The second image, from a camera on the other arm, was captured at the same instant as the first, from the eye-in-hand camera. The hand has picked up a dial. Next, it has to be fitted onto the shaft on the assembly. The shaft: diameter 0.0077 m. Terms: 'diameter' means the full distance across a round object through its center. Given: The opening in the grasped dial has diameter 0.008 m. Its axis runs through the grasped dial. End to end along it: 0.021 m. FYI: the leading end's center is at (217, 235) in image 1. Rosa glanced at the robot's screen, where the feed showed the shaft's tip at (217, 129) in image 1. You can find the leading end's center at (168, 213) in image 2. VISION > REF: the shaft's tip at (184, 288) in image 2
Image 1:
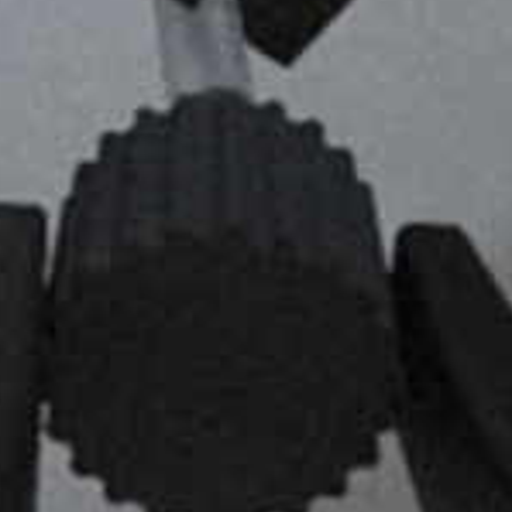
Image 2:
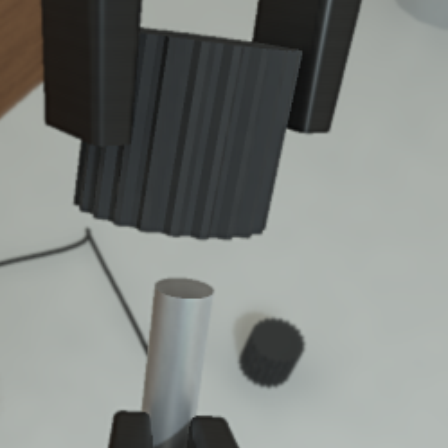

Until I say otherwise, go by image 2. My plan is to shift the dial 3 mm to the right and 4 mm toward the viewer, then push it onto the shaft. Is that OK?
Not yet. Swing the dial's tail end 3° to the left and 4° toward the viewer, pivoting on its leading end. Then make that move, and guide it straight on.
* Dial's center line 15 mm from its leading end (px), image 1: (217, 336)
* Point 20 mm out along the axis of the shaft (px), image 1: (240, 244)
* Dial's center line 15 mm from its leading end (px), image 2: (188, 93)
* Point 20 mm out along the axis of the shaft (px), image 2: (203, 130)
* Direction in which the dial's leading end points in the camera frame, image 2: [-0.12, 0.91, 0.41]
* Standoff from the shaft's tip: 8 mm
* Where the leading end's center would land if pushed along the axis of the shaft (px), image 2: (162, 274)
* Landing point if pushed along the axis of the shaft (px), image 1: (209, 188)
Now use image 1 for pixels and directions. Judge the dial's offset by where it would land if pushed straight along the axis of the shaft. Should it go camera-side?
Yes.
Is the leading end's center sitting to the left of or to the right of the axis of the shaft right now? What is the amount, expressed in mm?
2 mm left
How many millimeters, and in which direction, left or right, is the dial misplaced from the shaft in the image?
2 mm, left
